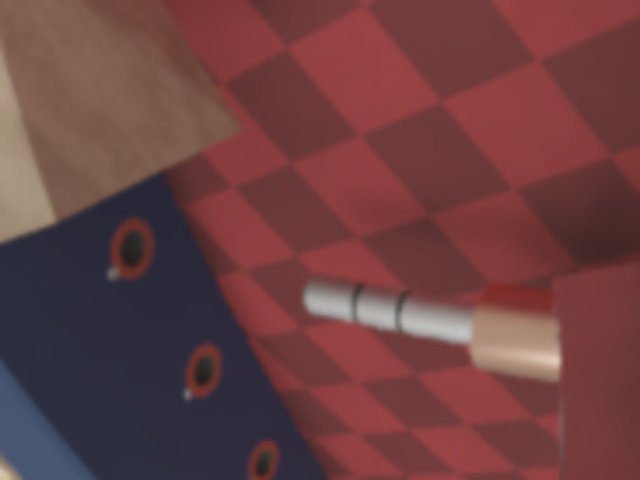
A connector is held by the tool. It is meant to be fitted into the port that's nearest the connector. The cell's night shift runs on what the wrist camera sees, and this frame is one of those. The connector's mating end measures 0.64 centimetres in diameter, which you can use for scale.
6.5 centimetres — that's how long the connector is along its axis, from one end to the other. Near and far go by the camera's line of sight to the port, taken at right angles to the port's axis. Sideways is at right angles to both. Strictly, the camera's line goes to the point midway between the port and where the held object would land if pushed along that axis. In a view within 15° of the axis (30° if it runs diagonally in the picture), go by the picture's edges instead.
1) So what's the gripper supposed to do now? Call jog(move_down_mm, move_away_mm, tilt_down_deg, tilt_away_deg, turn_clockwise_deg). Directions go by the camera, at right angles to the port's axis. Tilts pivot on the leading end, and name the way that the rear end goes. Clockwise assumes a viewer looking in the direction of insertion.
jog(0.0, 0.0, 0, 0, 0)
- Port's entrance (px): (132, 248)
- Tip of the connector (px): (311, 292)
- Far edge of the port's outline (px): (144, 252)
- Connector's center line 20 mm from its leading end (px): (425, 314)
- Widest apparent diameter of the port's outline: 38 px
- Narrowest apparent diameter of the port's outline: 26 px
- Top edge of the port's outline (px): (136, 230)
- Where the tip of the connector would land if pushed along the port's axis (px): (132, 248)
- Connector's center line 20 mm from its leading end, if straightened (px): (425, 314)
